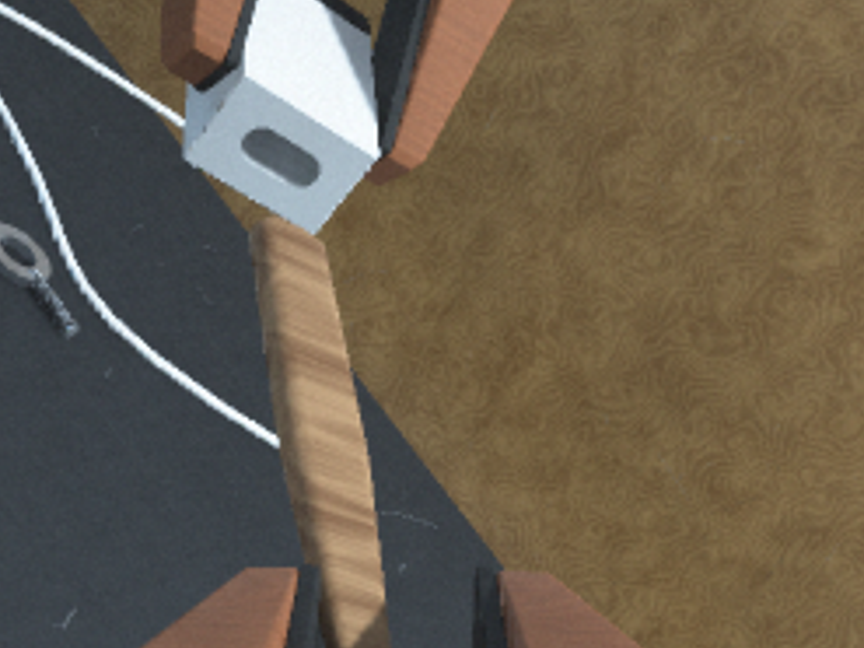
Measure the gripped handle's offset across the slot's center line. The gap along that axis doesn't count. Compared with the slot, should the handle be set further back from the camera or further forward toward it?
Further forward
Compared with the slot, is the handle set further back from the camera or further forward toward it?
Further back
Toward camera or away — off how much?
1.1 mm away from the camera.
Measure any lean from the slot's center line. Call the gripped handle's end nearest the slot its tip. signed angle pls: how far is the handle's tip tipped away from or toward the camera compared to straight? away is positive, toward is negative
+6°
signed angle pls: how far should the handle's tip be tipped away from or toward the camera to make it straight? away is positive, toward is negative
-6°
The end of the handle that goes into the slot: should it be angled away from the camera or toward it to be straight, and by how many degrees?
Toward the camera, 6°
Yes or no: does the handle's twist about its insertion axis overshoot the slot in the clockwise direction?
No
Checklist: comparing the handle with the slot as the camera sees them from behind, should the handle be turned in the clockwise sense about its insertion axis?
Yes
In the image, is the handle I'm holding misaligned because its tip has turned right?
No
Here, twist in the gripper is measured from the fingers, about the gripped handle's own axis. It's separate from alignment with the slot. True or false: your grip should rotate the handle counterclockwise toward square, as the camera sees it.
True
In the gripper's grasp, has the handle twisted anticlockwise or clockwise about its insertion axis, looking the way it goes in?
Clockwise
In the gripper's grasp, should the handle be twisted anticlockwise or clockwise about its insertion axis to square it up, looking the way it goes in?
Anticlockwise
